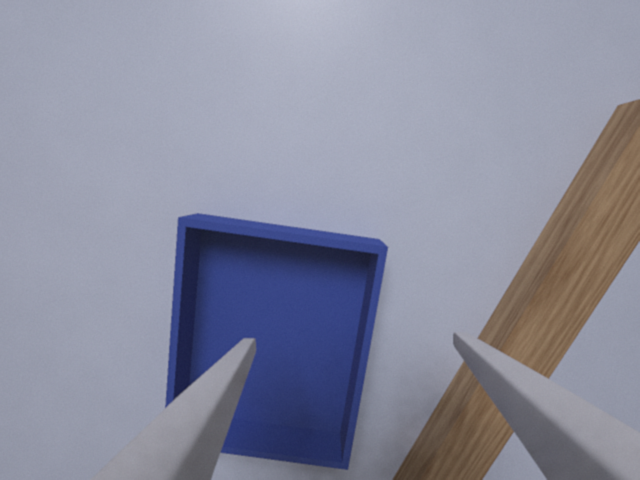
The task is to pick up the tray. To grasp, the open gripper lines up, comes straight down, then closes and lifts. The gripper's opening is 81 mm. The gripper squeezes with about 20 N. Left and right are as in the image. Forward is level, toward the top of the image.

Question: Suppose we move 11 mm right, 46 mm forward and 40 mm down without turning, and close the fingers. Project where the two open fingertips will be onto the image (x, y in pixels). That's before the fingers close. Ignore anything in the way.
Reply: [289, 223] and [448, 217]

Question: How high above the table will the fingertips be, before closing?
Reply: 12 mm

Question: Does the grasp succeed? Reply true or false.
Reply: false

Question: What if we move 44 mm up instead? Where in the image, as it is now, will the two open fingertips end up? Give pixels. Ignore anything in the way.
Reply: [221, 423] and [519, 416]

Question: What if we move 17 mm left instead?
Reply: [213, 344] and [410, 338]

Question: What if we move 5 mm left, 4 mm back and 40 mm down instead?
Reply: [262, 314] and [412, 309]
